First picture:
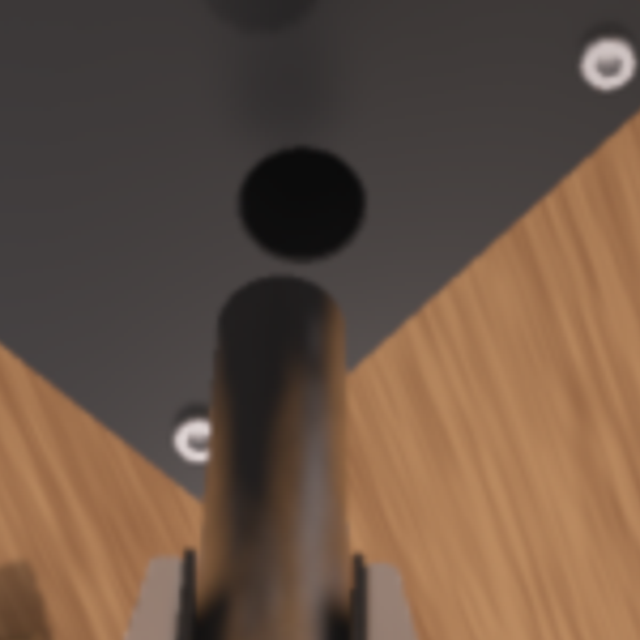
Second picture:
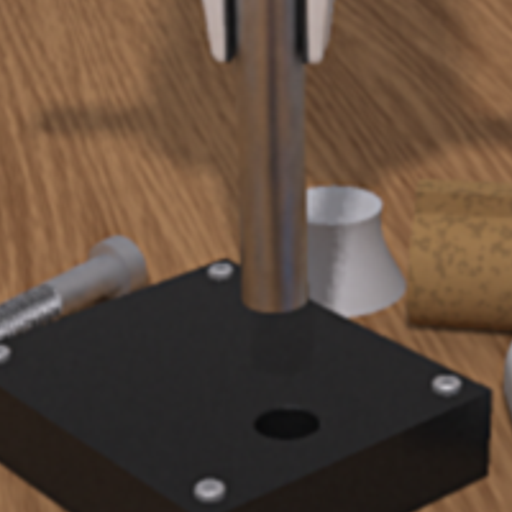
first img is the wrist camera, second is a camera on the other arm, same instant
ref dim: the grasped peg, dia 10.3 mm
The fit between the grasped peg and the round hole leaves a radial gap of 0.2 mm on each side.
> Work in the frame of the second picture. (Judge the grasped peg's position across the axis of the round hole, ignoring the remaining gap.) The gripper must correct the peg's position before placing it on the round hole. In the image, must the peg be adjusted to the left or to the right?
To the right
